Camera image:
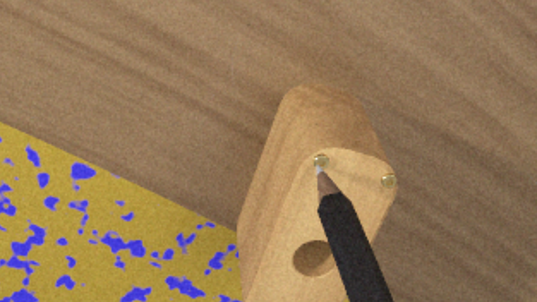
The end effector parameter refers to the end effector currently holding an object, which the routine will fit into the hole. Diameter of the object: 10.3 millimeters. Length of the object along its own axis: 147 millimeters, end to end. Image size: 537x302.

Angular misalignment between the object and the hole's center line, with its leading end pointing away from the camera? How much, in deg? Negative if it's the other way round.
-4

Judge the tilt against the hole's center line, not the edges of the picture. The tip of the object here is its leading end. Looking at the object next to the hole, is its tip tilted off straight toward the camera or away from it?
Its tip is tilted off toward the camera.

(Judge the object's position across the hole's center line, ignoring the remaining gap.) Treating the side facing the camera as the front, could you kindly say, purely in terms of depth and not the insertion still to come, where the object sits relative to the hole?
In front of it

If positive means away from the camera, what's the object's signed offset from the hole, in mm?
-36.1 mm

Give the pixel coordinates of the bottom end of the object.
(318, 166)

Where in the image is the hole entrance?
(315, 259)

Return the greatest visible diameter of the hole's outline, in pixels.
45 px

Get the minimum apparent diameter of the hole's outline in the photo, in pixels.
36 px

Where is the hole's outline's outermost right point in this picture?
(337, 254)

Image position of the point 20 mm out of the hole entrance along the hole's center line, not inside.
(323, 297)

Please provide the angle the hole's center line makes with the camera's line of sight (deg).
37 deg

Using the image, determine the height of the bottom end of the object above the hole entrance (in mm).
1.7 mm

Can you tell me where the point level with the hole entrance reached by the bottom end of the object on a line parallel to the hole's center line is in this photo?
(317, 163)
